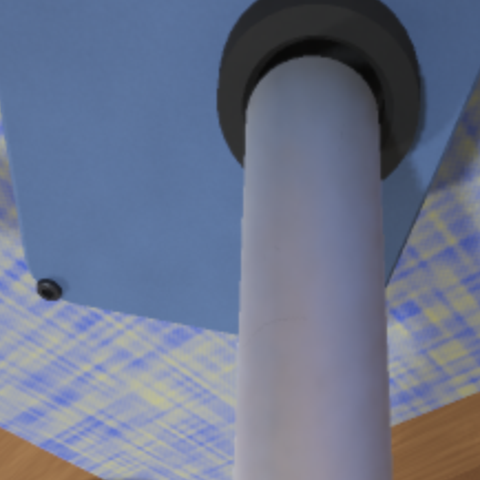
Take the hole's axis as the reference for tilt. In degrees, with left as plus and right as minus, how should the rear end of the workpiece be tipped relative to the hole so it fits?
+2°

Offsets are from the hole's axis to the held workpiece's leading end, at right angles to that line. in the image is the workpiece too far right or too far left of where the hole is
too far left

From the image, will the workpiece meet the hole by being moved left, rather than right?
No

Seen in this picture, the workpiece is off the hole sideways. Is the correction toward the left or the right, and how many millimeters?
Toward the right, 1 mm
